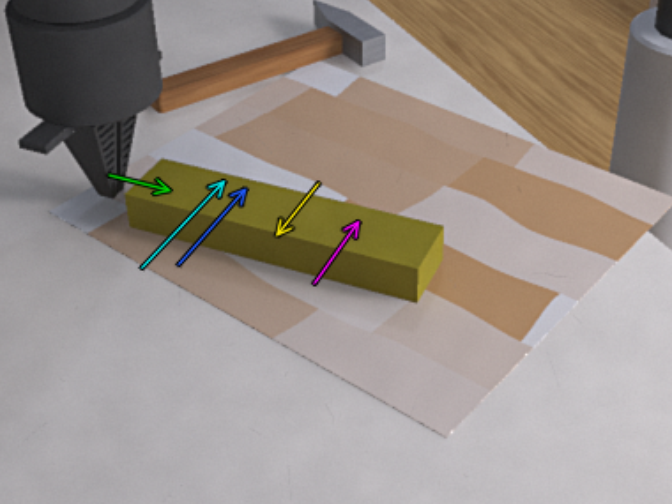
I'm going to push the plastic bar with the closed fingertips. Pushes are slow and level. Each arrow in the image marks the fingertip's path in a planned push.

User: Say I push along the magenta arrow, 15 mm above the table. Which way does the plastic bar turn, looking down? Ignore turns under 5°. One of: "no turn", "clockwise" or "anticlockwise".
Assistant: anticlockwise
